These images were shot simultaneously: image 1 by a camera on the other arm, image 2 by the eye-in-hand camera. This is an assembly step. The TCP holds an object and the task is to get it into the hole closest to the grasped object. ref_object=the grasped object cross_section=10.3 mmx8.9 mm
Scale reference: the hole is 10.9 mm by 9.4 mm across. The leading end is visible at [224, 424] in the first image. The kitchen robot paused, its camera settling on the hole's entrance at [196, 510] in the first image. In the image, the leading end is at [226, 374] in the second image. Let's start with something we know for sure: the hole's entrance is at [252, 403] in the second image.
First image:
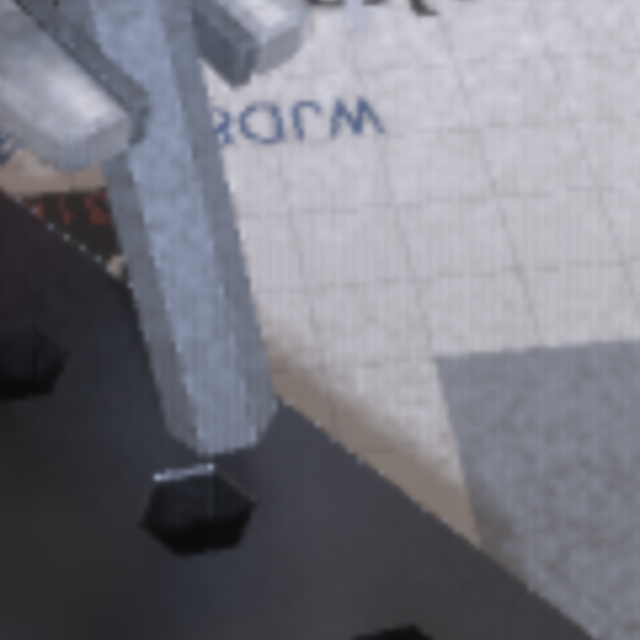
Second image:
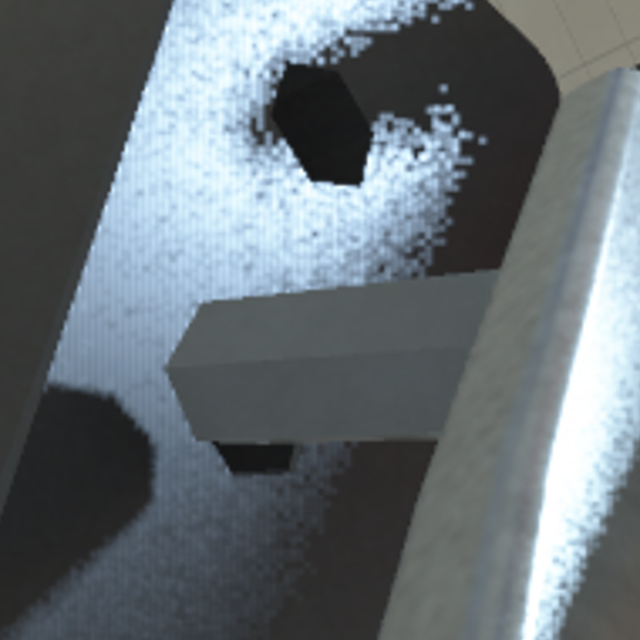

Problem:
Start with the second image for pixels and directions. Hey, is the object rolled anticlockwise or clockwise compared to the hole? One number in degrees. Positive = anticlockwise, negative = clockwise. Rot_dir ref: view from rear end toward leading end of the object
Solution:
-5

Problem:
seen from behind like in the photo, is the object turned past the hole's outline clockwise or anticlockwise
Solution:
clockwise

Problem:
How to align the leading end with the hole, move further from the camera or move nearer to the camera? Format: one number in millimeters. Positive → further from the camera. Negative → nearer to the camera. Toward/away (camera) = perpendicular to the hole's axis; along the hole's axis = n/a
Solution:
6.3

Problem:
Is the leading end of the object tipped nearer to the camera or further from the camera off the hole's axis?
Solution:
Further

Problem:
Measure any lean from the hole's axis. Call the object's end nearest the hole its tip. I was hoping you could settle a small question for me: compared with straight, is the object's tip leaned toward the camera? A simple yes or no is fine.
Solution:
No

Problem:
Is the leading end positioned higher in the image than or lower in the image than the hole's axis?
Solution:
Higher

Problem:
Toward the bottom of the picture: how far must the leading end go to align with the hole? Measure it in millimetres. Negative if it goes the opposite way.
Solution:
2.5

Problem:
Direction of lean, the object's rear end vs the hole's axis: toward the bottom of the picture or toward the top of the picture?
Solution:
Down

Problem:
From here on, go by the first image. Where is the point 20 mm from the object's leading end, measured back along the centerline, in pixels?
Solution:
[182, 249]

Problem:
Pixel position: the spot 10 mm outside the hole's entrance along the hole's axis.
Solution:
[195, 440]

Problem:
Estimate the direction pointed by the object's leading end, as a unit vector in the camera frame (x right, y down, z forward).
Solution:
[0.21, 0.75, 0.62]

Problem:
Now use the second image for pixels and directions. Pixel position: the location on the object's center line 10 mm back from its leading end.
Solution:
[326, 367]

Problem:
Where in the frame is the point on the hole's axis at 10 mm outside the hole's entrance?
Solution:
[356, 365]

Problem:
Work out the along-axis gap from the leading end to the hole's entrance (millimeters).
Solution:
5.0

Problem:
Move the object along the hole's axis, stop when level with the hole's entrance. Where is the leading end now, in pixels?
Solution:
[175, 393]

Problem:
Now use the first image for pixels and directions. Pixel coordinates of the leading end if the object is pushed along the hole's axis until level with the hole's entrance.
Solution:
[224, 459]

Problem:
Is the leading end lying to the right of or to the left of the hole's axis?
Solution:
Right

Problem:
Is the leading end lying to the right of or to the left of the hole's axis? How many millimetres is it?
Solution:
2.6 mm right
